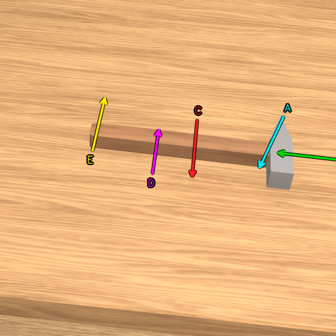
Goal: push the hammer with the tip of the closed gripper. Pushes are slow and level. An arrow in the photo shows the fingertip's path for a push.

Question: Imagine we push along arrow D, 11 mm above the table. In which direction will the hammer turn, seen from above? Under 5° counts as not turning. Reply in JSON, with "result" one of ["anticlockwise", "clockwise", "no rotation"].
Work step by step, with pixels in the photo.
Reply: The push goes from [152, 173] to [158, 130].
In the photo, it goes mostly up.
The center of mass is at [267, 154].
The push's line passes left of the center of mass.
Pushing up, left of the center of mass, turns it clockwise.
Answer: {"result": "clockwise"}
